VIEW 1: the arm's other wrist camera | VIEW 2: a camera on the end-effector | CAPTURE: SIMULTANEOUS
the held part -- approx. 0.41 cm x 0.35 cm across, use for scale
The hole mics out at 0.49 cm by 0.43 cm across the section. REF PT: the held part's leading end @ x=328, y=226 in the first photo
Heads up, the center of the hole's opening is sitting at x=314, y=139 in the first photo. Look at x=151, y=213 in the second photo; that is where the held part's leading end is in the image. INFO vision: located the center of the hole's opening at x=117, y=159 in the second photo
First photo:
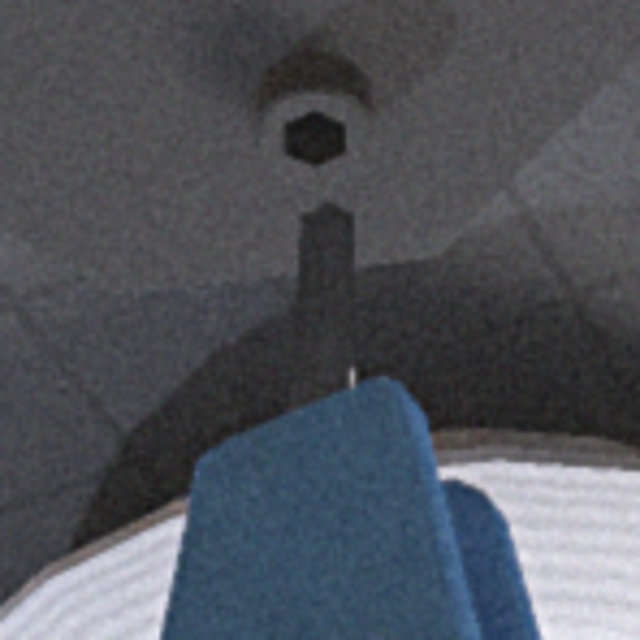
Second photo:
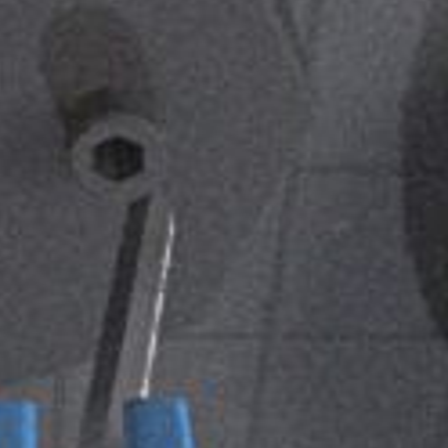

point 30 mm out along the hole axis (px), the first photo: x=321, y=453
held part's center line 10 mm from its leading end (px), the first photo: x=325, y=305
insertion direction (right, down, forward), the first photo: [-0.03, -0.49, 0.87]
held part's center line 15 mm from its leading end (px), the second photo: x=129, y=331
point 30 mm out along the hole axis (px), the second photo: x=137, y=418
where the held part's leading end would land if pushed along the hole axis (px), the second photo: x=146, y=163
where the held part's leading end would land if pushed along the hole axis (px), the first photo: x=326, y=165
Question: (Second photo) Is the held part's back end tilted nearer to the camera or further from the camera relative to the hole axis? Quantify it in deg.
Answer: 4° nearer
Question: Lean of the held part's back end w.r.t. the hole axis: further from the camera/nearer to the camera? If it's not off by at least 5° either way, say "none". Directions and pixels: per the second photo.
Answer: none
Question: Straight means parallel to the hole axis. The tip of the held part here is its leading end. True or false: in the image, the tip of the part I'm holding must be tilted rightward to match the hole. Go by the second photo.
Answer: False
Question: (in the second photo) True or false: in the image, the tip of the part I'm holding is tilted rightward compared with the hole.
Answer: True
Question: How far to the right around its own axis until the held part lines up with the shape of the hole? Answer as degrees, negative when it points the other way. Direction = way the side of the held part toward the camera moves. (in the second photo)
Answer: 0
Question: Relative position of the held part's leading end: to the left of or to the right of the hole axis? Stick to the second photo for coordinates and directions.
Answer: right
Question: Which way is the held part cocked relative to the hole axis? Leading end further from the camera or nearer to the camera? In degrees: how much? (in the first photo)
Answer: 10° further
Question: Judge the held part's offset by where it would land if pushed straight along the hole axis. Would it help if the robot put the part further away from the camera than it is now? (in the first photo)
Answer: No
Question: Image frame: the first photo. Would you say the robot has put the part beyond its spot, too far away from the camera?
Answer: Yes
